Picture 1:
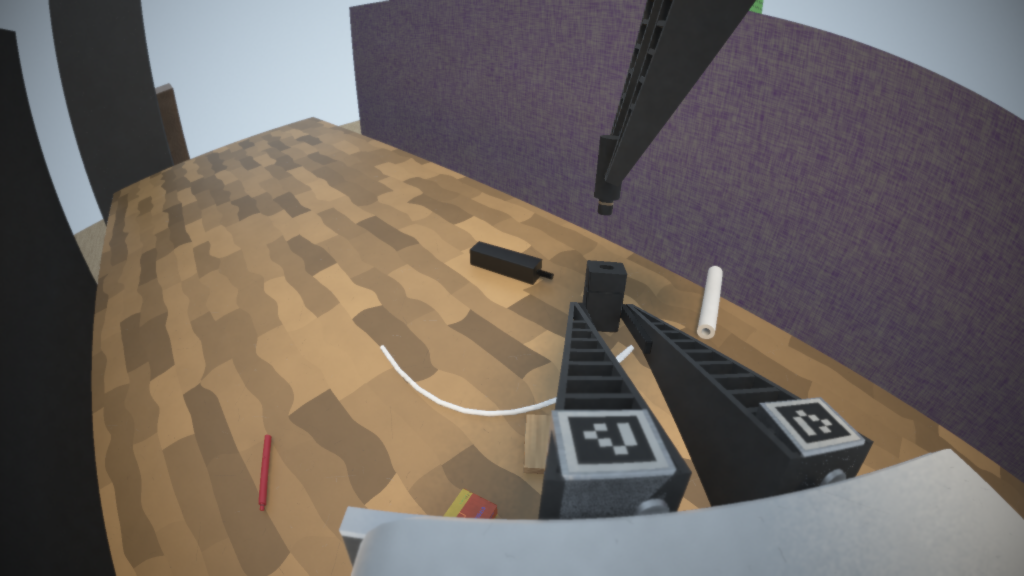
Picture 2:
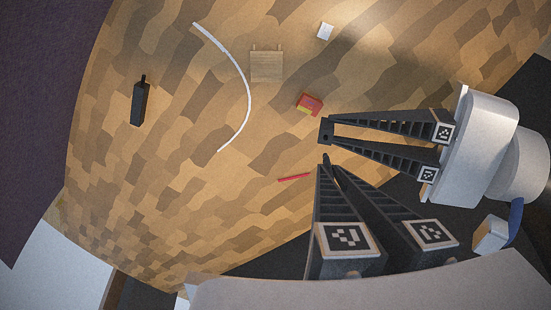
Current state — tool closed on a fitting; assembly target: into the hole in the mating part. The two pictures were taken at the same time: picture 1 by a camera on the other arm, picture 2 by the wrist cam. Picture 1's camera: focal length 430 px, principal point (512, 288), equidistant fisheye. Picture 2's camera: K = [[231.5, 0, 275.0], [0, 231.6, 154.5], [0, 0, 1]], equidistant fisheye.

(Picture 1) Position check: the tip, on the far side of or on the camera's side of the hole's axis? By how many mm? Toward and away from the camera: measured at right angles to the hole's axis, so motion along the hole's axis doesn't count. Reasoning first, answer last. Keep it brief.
Picture 1: tip at (604, 213), hole at (606, 267)
Picture 2: tip at (324, 155), hole at (325, 137)
Let g be the gap along the axis, d the offset away from picture 1's camera, and s the offset to the right in picture 1
s ≈ -3.0 mm
In picture 1 it looks 18.3 mm out along the axis: 0.94 g + 0.35 d = 18.3
In picture 2 it looks 0.8 mm across the axis (right is positive): -0.97 d + 0.24 s = 0.8
Solving: g = 20.1 mm, d = -1.6 mm
Final answer: camera's side, 1.6 mm
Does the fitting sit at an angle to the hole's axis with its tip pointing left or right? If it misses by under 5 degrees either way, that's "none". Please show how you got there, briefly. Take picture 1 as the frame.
Tip at (604, 213)
20 mm back along its center line: (611, 158)
If it were straight, that would be at (610, 156)
The difference has a component of 1.7 px right
At about 3.03 px/mm, that's 1.7 / 3.03 = 0.6 mm
Its back end leans asin(0.6 / 20) = 2° that way, so its tip points left
Final answer: none
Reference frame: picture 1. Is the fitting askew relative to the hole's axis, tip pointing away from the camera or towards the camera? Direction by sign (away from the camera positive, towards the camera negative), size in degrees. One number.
12
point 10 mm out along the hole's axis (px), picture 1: (610, 241)
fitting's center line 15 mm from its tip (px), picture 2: (327, 168)
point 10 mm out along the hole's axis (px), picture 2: (324, 144)
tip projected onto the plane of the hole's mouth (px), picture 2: (326, 141)
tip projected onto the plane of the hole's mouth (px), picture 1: (598, 267)
